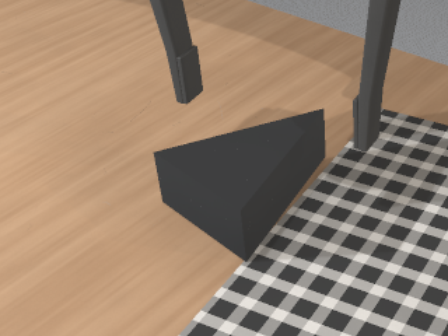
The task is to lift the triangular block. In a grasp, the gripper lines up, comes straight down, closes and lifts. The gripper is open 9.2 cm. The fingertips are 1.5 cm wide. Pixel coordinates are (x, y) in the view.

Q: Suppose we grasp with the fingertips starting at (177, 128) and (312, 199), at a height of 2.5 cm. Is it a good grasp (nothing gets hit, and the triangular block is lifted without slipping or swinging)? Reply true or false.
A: true
